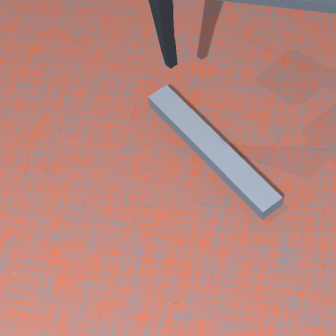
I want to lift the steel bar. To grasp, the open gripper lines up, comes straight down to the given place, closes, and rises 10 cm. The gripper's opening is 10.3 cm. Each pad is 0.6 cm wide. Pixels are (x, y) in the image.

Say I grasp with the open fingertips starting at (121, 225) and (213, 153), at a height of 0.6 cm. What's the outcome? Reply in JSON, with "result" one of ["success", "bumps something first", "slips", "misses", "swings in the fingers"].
{"result": "bumps something first"}
